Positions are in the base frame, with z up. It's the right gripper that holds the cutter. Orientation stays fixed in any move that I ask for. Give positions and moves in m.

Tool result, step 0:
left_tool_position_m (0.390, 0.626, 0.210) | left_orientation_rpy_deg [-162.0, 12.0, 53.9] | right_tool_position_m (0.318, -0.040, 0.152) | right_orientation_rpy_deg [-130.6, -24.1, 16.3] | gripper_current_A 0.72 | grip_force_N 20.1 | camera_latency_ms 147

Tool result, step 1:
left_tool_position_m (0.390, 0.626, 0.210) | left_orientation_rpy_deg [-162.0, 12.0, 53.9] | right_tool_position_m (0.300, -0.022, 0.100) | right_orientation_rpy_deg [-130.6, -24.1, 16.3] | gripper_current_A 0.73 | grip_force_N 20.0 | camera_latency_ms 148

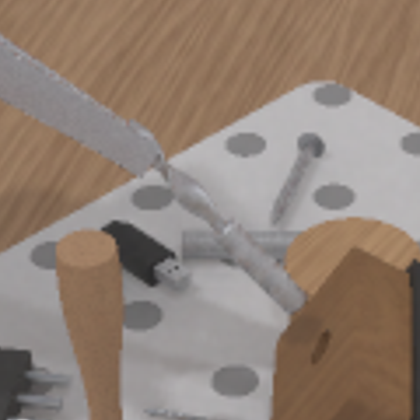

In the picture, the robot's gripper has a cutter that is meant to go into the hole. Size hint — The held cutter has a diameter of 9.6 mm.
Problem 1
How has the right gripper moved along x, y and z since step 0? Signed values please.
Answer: (-0.018, 0.018, -0.052)
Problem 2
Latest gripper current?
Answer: 0.73 A
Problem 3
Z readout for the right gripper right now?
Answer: 0.100
